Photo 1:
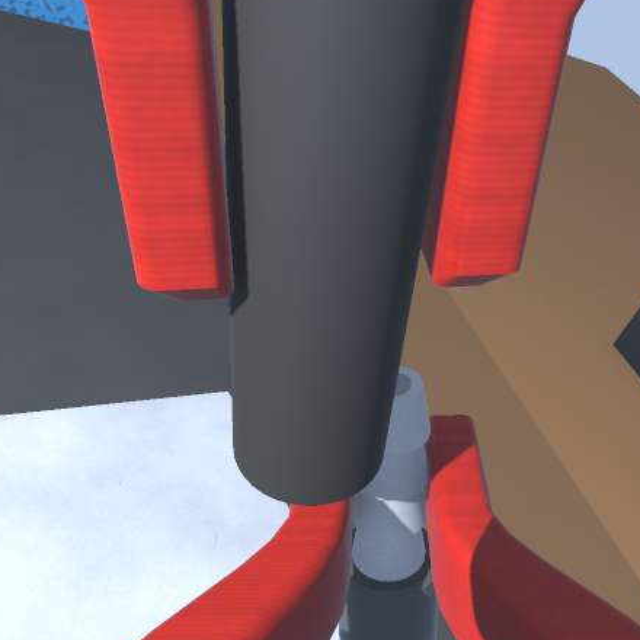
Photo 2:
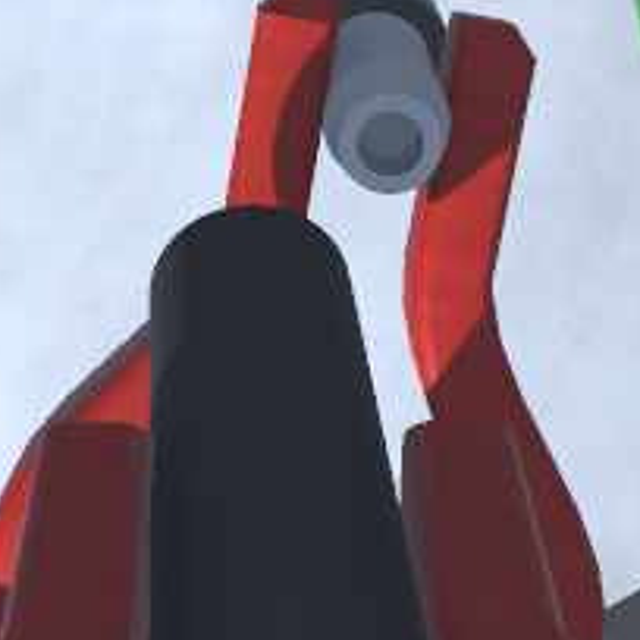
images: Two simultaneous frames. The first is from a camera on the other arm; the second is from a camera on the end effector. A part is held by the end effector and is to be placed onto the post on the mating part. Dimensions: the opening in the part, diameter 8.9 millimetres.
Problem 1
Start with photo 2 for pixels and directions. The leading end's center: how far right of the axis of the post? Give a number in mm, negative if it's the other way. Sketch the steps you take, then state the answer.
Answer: Leading end at (250, 292), post at (390, 144)
Gap along the axis ≈ 1.3 mm
Pushed straight on, it lands at (251, 285)
Its miss has a component of 143.7 px left
Scale that way ≈ 15.75 px/mm
Offset = 143.7 / 15.75 = 9.1 mm
Final answer: -9.1

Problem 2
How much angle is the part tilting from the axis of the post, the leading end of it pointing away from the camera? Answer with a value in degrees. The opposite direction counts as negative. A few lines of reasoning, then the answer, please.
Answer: If it were straight, the part would be seen about 19° from end-on
It's seen about 30° from end-on
Its tail end leans 30 - 19 = 11° away from the camera, so its leading end points towards the camera
Final answer: -11

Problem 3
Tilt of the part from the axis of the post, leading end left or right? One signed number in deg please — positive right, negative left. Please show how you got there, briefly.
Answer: Leading end at (250, 292)
30 mm back along its center line: (283, 599)
If it were straight, that would be at (230, 503)
The difference has a component of 47.3 px right
At about 21.21 px/mm, that's 47.3 / 21.21 = 2.2 mm
Its tail end leans asin(2.2 / 30) = 4° that way, so its leading end points left
Final answer: -4

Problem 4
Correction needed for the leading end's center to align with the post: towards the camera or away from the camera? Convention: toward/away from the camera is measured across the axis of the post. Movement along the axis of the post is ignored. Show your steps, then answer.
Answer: Photo 2: leading end at (250, 292), post at (390, 144)
Photo 1: leading end at (309, 446), post at (390, 383)
Let g be the gap along the axis, d the offset away from photo 2's camera, and s the offset to the right in photo 2
s ≈ -9.1 mm
In photo 2 it looks 7.5 mm out along the axis: 0.25 g + 0.95 d + 0.17 s = 7.5
In photo 1 it looks -5.4 mm out along the axis: 0.81 g - 0.57 d + 0.13 s = -5.4
Solving: g = 1.3 mm, d = 9.2 mm
Final answer: towards
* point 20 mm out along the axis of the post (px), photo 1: (391, 192)
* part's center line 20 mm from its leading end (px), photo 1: (324, 258)
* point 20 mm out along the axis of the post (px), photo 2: (409, 238)
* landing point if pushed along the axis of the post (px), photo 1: (310, 457)

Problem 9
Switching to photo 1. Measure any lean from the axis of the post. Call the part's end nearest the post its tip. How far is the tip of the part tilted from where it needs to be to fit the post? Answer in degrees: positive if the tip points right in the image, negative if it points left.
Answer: -6°

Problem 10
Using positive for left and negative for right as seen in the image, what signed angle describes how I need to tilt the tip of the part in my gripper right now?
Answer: -6°
